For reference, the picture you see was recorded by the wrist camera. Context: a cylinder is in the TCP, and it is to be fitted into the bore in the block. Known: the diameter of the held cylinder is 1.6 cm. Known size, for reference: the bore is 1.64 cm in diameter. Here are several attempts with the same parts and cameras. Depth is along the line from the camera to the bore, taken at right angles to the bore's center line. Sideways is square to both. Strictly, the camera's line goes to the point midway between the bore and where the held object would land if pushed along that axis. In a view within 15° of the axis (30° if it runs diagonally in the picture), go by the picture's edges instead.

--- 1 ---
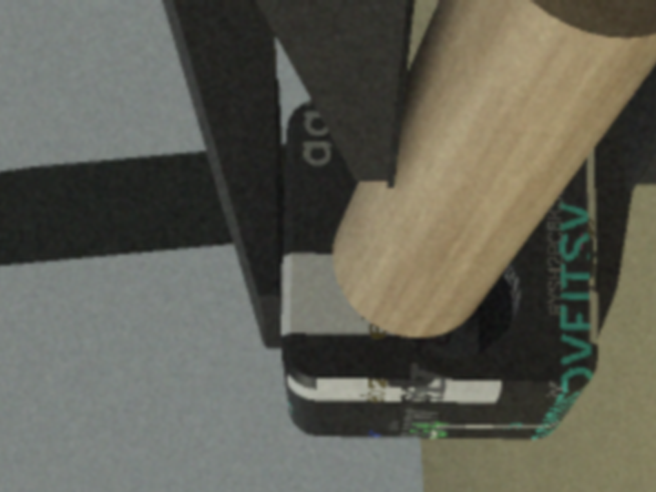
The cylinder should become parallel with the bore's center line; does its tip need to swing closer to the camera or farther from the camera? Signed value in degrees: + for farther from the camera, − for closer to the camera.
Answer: 8.2
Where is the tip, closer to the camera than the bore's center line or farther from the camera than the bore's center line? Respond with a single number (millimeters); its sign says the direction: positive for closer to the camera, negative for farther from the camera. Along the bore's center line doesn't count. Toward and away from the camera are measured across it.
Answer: 5.3
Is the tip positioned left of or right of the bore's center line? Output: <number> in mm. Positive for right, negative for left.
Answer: -4.7
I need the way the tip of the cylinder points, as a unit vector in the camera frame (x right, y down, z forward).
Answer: [-0.20, 0.26, 0.94]

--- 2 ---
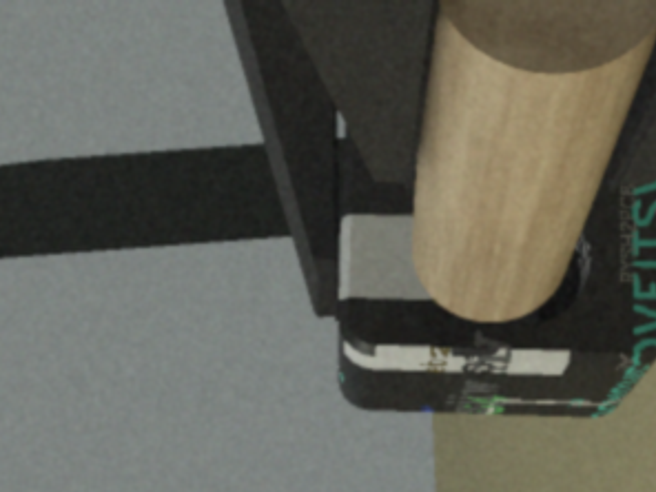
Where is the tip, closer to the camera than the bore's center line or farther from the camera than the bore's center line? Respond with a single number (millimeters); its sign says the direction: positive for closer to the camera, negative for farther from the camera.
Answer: 4.6
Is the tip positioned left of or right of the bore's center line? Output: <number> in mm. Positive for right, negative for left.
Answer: -2.9
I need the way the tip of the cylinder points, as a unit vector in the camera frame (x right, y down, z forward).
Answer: [0.04, 0.17, 0.98]

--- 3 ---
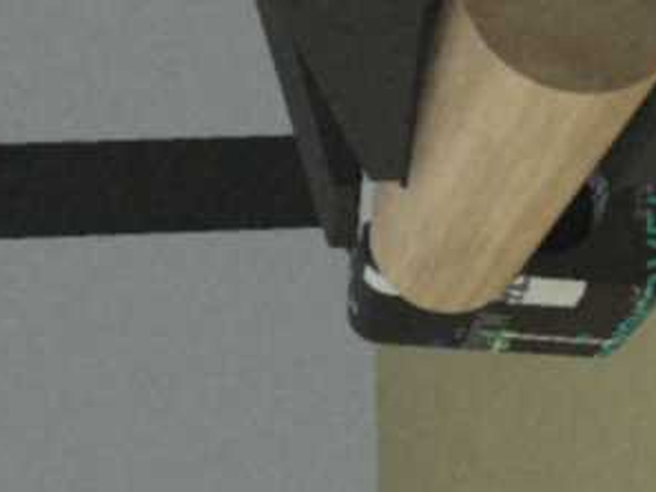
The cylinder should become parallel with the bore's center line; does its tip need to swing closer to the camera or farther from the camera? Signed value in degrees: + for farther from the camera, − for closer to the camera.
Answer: -1.4
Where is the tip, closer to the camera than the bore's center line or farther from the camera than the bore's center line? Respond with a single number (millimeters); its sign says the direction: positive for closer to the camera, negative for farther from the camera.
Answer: 15.2
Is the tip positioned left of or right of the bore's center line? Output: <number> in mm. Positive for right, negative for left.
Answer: -6.5
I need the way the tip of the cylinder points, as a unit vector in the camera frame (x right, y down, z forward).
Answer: [-0.09, 0.13, 0.99]

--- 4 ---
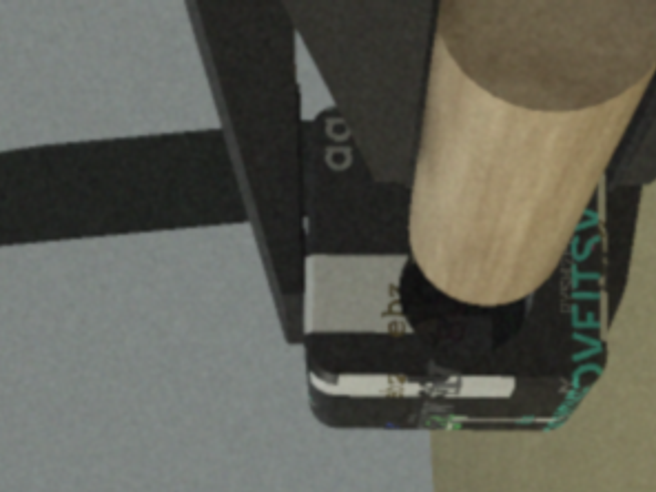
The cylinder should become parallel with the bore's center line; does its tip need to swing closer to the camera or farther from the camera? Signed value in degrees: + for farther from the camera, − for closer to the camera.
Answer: -4.1
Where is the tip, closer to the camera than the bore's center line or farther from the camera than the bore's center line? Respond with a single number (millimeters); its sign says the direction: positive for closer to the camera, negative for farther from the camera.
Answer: 1.9
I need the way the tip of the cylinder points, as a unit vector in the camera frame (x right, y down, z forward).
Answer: [0.03, 0.08, 1.00]
